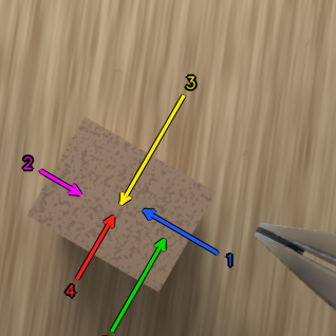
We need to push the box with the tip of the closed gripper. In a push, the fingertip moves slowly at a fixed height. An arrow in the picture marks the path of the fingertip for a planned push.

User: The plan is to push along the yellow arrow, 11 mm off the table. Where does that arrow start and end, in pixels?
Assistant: From (183, 96) to (121, 202)

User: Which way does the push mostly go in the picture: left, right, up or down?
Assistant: down

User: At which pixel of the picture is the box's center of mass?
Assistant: (124, 198)

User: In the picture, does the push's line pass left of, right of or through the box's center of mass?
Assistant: Through it

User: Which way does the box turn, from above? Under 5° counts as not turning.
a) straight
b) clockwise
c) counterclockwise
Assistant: a
